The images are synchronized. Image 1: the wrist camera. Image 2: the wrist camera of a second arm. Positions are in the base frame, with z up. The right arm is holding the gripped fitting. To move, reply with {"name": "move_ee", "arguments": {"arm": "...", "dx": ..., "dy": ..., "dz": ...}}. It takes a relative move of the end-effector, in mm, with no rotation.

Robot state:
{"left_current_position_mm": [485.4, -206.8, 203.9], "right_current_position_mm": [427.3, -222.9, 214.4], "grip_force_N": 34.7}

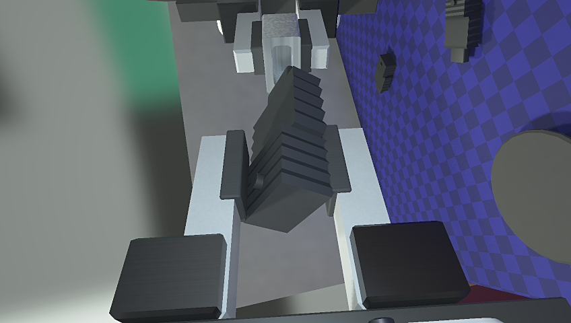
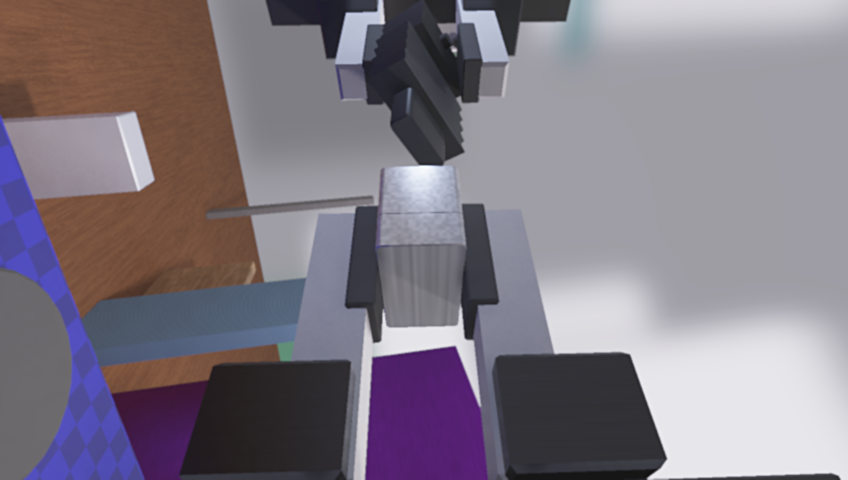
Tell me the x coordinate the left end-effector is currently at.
485.4
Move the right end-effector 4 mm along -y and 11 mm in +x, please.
{"name": "move_ee", "arguments": {"arm": "right", "dx": 11.0, "dy": -4.0, "dz": 0.0}}
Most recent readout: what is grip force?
34.7 N
